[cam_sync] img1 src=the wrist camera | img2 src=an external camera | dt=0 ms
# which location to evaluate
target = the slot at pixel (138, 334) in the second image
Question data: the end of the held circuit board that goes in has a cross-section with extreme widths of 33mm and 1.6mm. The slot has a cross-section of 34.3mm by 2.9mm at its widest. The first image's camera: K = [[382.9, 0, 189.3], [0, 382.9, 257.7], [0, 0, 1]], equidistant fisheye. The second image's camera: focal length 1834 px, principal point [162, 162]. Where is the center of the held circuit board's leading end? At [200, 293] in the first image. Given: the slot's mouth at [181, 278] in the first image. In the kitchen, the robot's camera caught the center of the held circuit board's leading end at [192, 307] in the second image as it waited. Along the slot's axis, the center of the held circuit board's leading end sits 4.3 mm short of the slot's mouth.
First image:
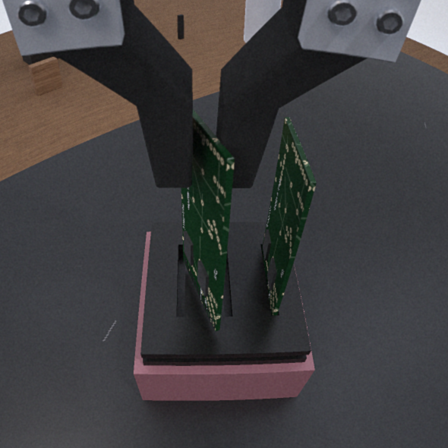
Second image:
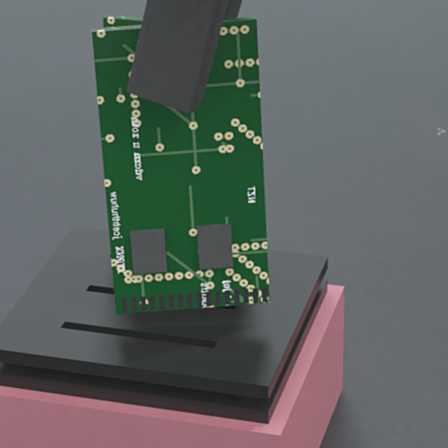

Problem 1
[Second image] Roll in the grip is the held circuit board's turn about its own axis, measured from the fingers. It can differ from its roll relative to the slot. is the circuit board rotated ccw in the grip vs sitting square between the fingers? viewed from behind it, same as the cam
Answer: yes
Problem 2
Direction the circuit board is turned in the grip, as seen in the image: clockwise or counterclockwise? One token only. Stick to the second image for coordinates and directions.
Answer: counterclockwise
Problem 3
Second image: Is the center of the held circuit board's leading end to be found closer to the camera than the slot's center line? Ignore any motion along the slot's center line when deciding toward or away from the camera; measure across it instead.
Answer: No
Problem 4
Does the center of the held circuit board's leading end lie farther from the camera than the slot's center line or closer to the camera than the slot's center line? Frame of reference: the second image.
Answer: Farther
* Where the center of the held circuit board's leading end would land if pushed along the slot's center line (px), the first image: [200, 300]
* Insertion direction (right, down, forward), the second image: [0.02, 0.90, 0.42]
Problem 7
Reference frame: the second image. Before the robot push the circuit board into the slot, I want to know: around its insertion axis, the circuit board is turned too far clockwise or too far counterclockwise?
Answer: Too far counterclockwise
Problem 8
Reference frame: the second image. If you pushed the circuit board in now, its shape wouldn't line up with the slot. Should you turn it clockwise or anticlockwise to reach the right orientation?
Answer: Turn it clockwise.
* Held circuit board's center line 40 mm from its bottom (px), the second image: [181, 137]
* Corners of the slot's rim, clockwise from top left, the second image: [64, 321], [217, 341], [214, 348], [60, 327]
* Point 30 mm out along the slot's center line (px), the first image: [178, 220]
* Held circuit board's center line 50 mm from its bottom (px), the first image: [202, 174]
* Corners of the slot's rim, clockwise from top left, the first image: [178, 244], [185, 244], [184, 316], [176, 316]
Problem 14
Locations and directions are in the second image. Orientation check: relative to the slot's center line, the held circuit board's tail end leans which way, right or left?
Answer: Left
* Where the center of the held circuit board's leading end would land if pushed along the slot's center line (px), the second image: [193, 324]
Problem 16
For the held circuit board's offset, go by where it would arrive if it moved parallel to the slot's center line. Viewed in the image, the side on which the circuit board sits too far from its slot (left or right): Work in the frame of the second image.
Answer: Right
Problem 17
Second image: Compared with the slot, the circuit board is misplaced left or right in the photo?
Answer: Right
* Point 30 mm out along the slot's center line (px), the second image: [133, 209]
